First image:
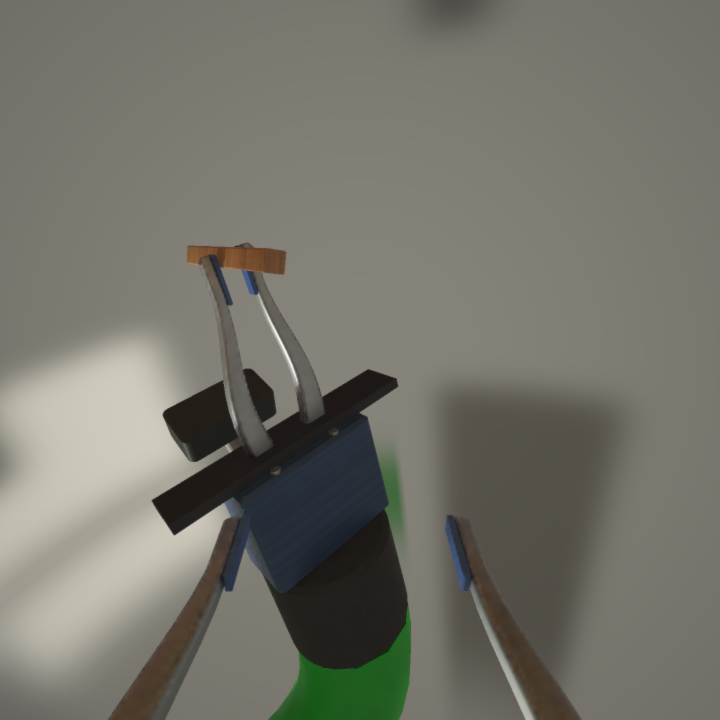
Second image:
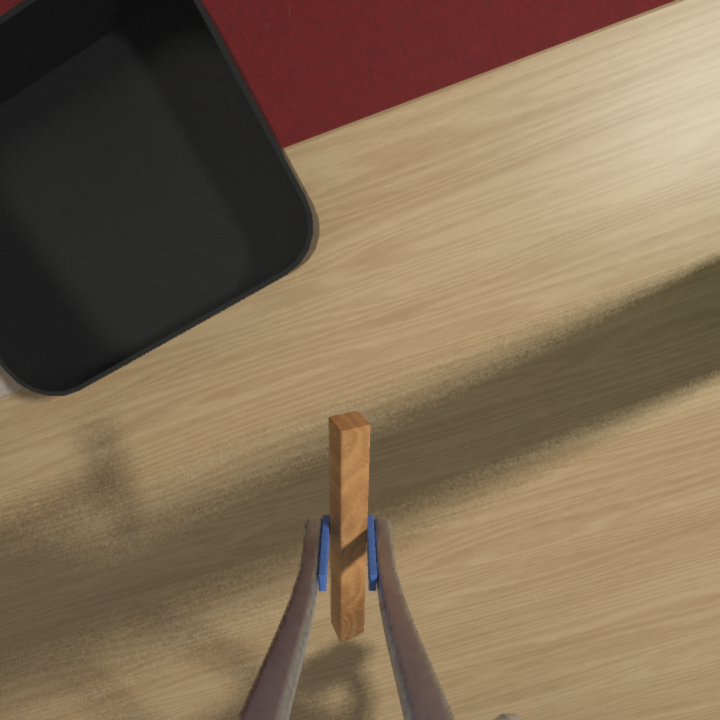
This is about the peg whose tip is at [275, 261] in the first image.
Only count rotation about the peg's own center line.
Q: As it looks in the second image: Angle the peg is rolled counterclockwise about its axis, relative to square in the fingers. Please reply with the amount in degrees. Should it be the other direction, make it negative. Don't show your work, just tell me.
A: 25
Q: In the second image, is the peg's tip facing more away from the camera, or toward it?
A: away
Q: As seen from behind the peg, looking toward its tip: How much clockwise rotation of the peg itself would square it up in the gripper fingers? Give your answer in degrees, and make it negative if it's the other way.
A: 25
